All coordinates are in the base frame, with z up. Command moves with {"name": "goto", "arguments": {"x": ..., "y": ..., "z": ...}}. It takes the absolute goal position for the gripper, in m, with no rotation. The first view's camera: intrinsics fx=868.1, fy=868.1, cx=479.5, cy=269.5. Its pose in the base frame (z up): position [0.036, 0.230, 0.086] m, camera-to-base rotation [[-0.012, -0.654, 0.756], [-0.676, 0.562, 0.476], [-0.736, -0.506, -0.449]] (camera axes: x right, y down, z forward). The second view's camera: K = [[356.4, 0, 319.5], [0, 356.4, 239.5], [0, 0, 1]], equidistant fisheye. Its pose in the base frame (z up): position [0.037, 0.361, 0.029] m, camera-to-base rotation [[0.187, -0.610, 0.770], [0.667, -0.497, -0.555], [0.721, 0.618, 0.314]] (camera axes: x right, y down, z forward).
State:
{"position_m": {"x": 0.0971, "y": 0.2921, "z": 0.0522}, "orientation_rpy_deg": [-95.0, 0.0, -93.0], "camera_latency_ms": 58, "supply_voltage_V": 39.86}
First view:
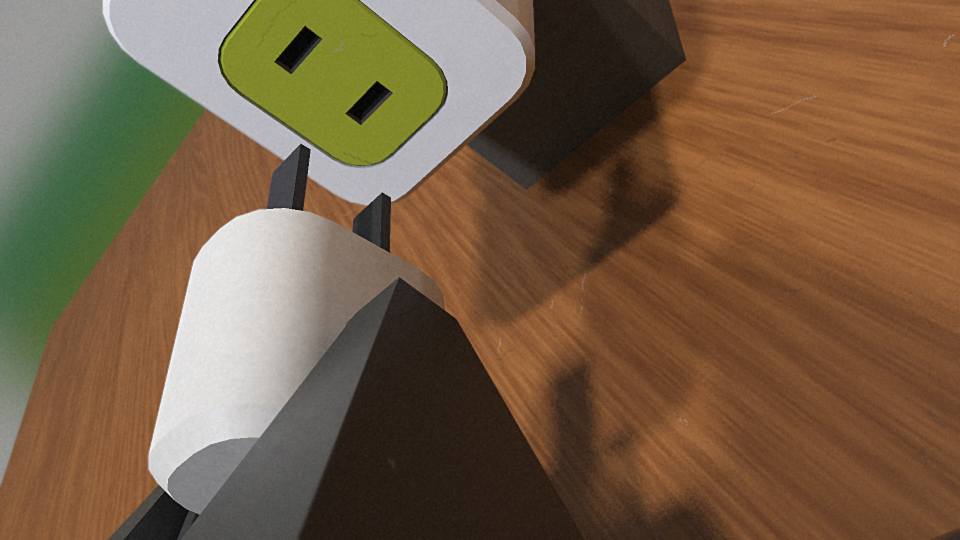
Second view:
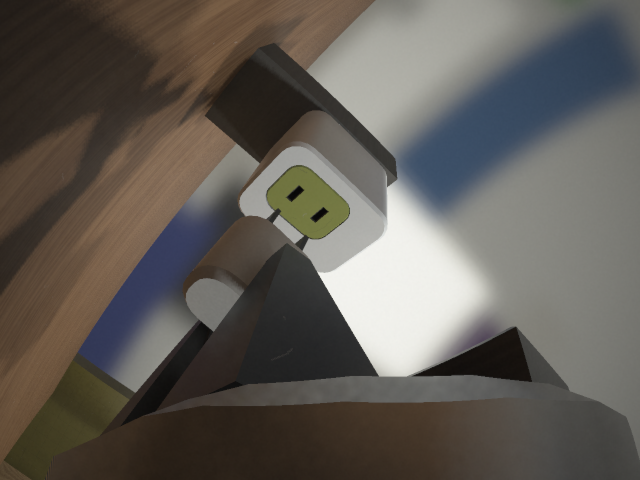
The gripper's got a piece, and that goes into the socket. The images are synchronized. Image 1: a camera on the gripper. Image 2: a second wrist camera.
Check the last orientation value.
[-95.0, 0.0, -93.0]
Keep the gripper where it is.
{"name": "goto", "arguments": {"x": 0.0971, "y": 0.2921, "z": 0.0522}}
